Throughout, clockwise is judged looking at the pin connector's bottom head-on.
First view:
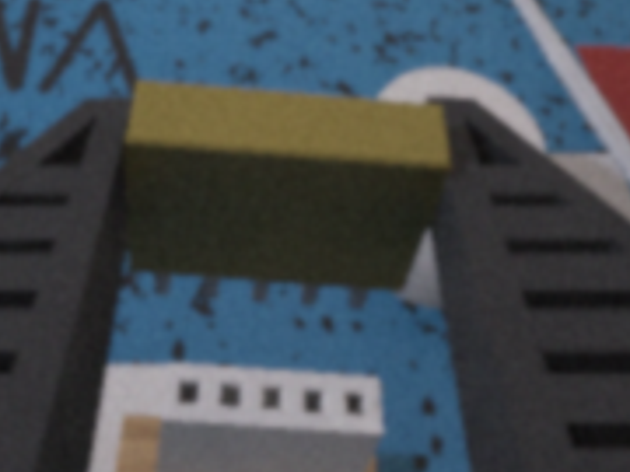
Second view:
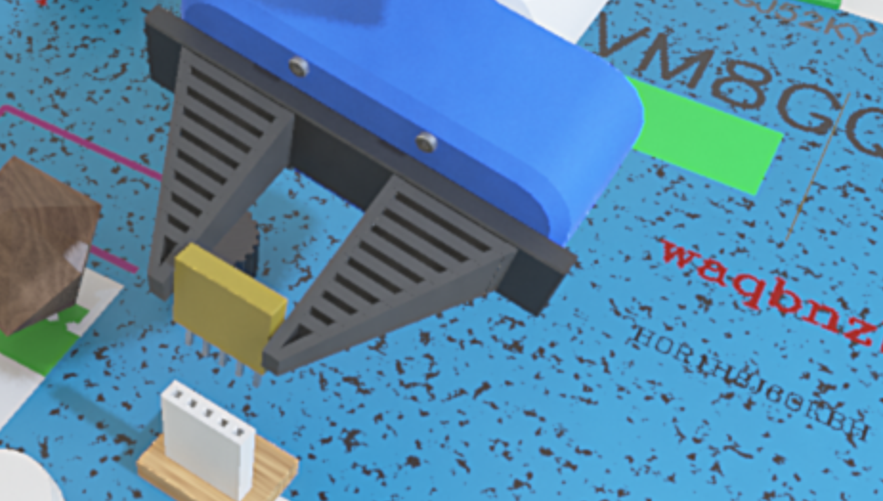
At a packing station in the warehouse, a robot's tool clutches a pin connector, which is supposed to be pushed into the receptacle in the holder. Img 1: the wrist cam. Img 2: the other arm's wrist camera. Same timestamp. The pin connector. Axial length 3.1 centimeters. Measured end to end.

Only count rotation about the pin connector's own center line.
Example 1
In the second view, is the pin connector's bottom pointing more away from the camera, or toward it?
Away
